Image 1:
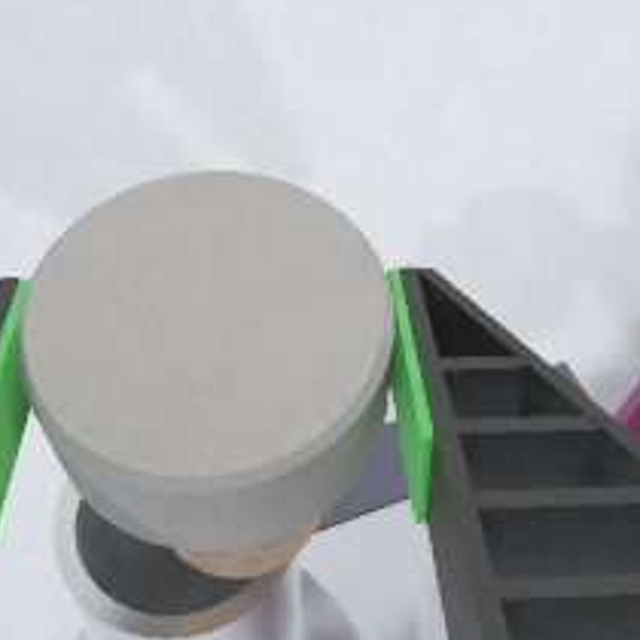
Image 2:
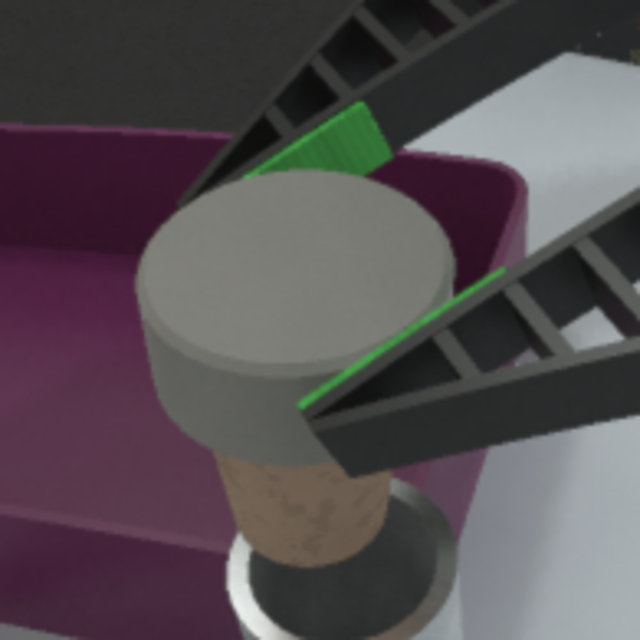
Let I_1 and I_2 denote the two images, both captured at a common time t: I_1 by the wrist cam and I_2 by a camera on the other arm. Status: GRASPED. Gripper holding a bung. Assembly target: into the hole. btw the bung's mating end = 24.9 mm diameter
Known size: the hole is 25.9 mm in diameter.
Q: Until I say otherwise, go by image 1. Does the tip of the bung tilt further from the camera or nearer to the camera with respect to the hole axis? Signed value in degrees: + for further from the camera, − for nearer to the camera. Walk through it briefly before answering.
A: If it were straight, the bung would be seen about 27° from end-on
It's seen about 23° from end-on
Its tail end leans 27 - 23 = 4° nearer to the camera, so its tip points further from the camera
Answer: 4

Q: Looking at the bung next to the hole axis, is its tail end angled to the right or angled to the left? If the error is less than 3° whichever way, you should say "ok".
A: ok

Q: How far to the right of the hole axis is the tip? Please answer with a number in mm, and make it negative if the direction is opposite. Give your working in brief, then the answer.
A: Tip at x=240, y=496, hole at x=177, y=517
Gap along the axis ≈ 3.8 mm
Pushed straight in, it lands at x=241, y=510
Its miss has a component of 64.7 px to the right
Scale that way ≈ 7.88 px/mm
Offset = 64.7 / 7.88 = 8.2 mm
Answer: 8.2
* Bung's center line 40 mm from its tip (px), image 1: x=208, y=330
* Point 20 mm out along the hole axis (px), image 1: x=160, y=437
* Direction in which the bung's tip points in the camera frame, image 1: [0.02, 0.56, 0.83]
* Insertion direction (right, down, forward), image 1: [-0.01, 0.62, 0.78]
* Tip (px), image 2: x=310, y=504
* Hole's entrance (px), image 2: x=341, y=561
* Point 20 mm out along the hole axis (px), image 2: x=324, y=467
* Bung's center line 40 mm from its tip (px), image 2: x=295, y=281
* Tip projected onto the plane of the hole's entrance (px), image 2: x=313, y=520

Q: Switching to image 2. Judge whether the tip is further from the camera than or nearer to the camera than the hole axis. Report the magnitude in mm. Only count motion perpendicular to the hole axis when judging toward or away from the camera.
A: Further, 7.8 mm

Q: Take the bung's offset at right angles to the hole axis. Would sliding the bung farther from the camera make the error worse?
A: Yes
